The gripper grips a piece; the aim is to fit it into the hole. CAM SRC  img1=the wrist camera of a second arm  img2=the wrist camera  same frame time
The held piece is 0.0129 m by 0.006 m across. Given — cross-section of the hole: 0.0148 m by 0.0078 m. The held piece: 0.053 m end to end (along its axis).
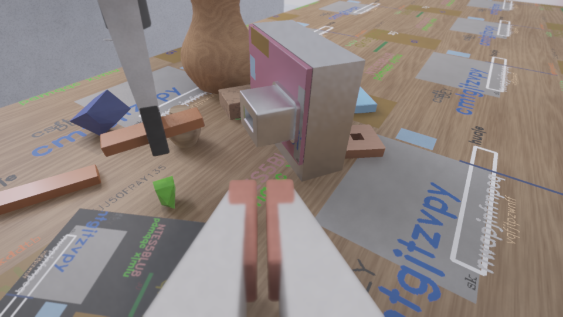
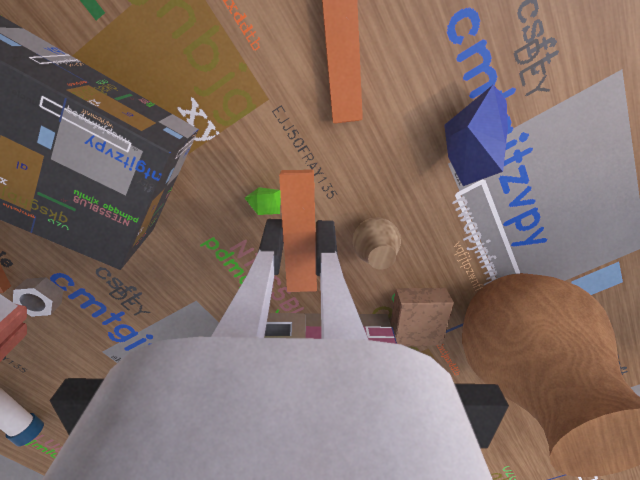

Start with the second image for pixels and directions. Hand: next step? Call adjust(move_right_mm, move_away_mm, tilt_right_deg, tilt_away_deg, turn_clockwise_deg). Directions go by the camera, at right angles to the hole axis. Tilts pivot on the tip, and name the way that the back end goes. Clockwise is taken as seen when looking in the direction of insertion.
adjust(-12.7, 0.3, 3, -6, -1)
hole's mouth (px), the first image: [248, 118]
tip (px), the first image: [201, 116]
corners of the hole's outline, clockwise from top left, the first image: [243, 106], [252, 119], [252, 131], [244, 118]
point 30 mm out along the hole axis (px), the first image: [194, 129]
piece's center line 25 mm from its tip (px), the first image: [156, 129]
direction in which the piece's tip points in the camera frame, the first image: [0.89, -0.33, 0.30]
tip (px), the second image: [302, 288]
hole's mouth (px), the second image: [274, 328]
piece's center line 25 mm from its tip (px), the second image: [299, 237]
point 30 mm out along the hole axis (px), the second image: [272, 277]
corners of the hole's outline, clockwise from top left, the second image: [260, 322], [290, 323], [289, 334], [258, 334]
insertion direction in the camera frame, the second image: [-0.04, 0.87, 0.50]
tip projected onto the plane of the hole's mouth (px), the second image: [301, 328]
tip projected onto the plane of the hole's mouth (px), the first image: [241, 109]

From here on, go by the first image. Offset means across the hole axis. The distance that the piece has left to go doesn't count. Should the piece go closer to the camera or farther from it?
Closer

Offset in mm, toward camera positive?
-11.2 mm
